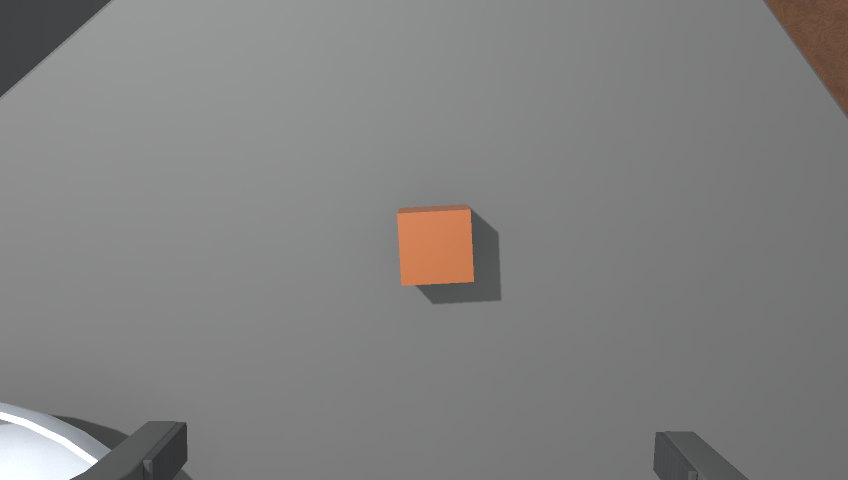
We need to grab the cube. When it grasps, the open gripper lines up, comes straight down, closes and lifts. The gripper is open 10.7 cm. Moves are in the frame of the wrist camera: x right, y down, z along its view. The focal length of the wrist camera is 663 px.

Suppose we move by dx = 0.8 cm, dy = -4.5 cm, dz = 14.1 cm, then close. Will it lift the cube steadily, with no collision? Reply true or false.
true

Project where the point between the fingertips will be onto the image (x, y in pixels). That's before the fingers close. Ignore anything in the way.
(440, 245)

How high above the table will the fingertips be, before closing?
2.1 cm

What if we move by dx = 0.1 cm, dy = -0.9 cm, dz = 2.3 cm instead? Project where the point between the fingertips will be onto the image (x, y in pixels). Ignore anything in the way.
(423, 386)

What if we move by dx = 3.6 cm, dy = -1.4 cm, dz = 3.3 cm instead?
(550, 357)
